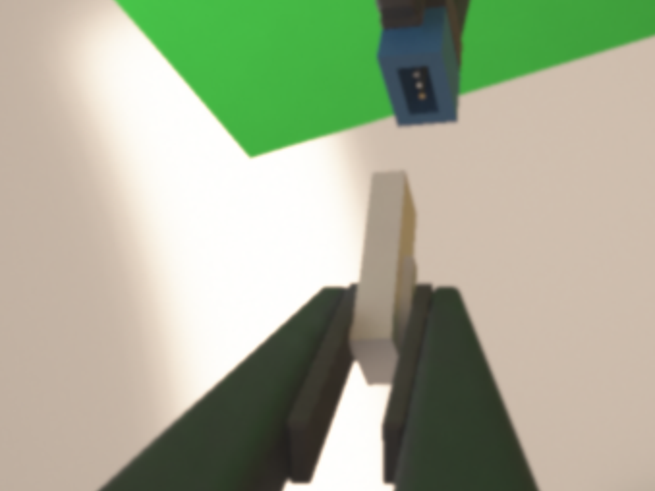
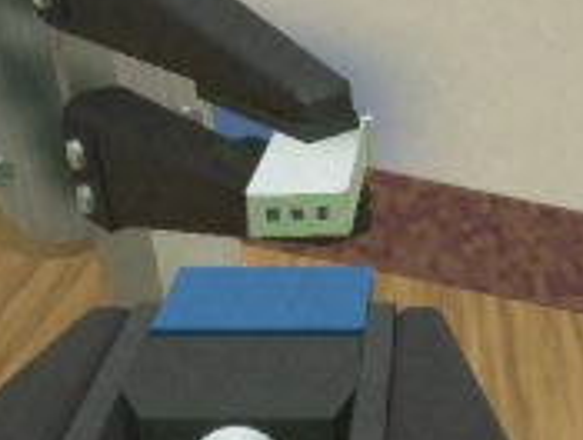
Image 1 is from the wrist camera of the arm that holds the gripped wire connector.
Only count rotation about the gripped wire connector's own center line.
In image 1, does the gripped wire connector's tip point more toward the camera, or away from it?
Away

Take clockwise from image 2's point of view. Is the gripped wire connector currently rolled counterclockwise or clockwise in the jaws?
Clockwise

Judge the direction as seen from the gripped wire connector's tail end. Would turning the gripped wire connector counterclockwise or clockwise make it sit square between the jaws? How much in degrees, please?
Clockwise, 5.6°
